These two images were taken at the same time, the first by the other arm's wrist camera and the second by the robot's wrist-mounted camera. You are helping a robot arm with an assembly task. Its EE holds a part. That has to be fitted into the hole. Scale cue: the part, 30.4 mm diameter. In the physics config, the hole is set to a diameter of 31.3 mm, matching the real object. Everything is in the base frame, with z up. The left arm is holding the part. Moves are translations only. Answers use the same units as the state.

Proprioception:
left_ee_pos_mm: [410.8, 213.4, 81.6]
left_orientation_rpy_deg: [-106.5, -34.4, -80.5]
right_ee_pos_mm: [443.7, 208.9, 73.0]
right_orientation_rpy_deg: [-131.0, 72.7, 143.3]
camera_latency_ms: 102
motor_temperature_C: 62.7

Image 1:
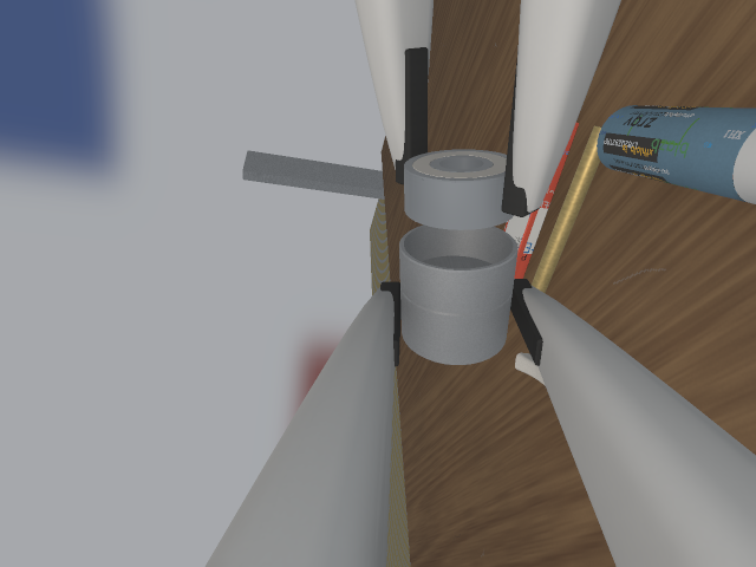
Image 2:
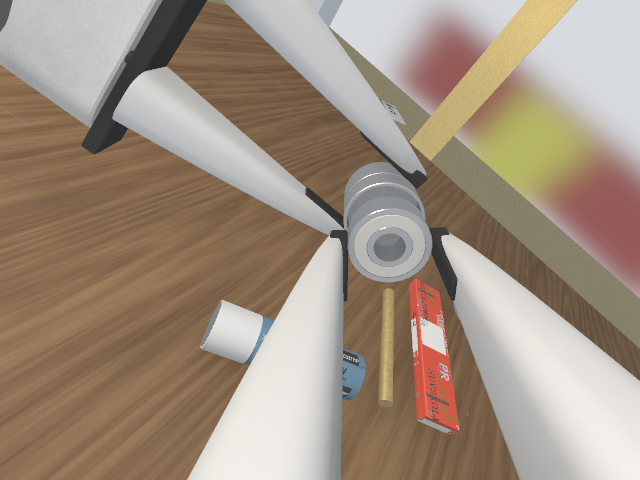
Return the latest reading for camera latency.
102 ms
